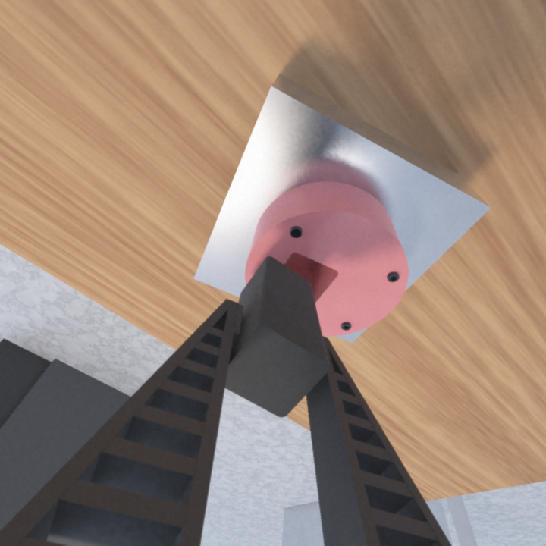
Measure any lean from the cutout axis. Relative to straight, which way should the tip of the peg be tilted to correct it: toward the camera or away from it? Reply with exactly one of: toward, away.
toward

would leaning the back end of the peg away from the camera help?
yes

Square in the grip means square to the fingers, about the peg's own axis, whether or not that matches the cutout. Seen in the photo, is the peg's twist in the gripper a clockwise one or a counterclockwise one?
It's a clockwise twist.

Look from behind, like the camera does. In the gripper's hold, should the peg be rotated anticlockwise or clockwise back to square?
It should be rotated anticlockwise by 9 degrees.

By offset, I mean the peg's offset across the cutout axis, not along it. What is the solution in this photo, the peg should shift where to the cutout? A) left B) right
B

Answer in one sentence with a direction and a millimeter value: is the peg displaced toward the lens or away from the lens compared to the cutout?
It is displaced 1 mm toward the lens.

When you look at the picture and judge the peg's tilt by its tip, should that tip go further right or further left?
The tip should go further right.

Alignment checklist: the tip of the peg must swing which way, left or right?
right

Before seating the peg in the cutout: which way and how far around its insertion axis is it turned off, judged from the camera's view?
clockwise 8°

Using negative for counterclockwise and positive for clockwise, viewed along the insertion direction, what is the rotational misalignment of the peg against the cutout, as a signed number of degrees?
+8°

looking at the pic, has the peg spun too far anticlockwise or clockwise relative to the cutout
clockwise
